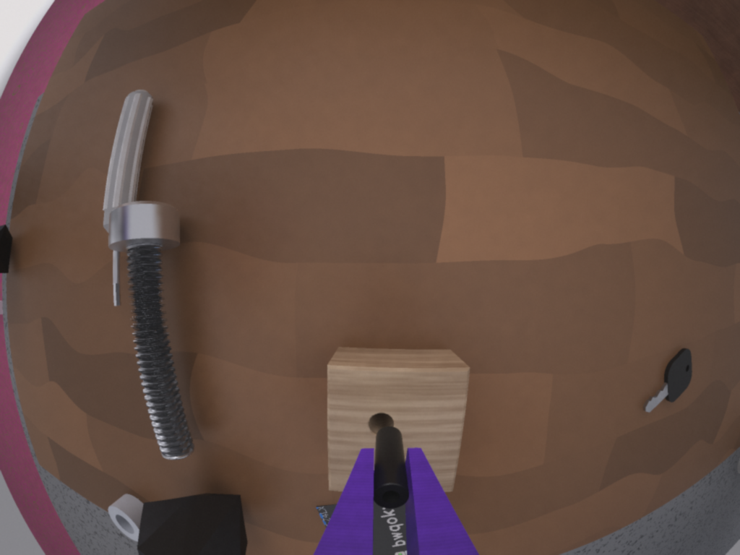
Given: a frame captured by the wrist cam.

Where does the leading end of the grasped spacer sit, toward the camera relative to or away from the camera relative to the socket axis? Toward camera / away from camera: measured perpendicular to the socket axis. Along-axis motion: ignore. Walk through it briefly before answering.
Tip at [388, 437], socket at [381, 424]
Gap along the axis ≈ 11.3 mm
Pushed straight in, it lands at [387, 418]
Its miss has a component of 5.3 px toward the camera
Scale that way ≈ 3.01 px/mm
Offset = 5.3 / 3.01 = 1.8 mm
=> Toward

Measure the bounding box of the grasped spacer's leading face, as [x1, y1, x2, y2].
[375, 426, 402, 448]

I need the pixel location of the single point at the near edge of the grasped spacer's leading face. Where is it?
[388, 426]

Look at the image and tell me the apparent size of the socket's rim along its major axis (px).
26

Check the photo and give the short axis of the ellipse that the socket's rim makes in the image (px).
22

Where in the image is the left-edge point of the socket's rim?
[368, 425]

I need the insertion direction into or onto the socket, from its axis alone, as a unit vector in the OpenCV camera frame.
[0.03, 0.02, 1.00]

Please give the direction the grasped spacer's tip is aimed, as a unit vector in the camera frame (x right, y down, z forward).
[0.04, 0.02, 1.00]

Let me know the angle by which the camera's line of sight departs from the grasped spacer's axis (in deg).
29
